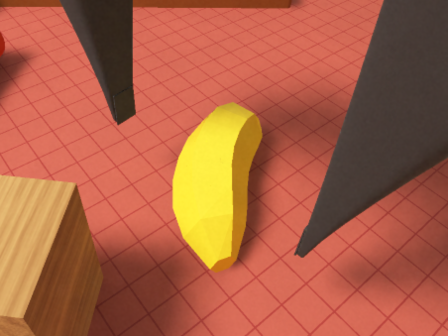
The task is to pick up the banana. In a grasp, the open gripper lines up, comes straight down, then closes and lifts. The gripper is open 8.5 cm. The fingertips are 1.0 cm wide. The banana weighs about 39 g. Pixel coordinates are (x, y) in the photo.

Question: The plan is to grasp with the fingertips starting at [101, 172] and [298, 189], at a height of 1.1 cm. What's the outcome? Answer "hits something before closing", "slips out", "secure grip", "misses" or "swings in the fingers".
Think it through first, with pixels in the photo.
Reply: Way in: clear.
The fingers overlap it by 1.7 cm from their tips.
Width at the pads: 3.1 cm
Once gripped, the pads press on it head-on.
Weight: about 39 g
Center of mass: [219, 167], 1.0 cm horizontally from the middle of where it's gripped
The pads can hold that.
Answer: secure grip
